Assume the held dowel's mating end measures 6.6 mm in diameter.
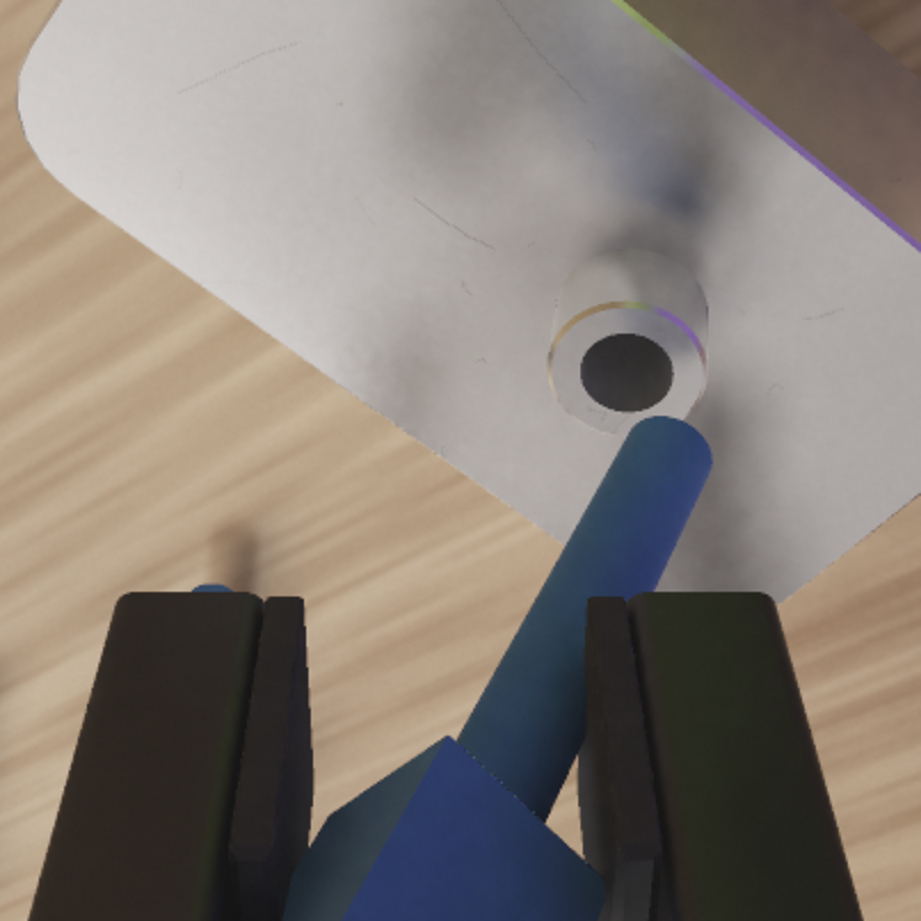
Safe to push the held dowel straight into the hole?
No. Swing the held dowel's rear end 15° right, pivoting on its tip. Move the held dowel 0.35 cm left and 0.10 cm closer to the camera. Then guide it straight in.
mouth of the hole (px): (626, 373)
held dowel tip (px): (668, 453)
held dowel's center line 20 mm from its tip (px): (580, 624)
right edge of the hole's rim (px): (673, 376)
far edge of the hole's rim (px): (624, 412)
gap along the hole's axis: 0.91 cm
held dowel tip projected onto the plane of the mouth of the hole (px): (671, 387)
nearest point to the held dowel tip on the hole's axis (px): (621, 438)
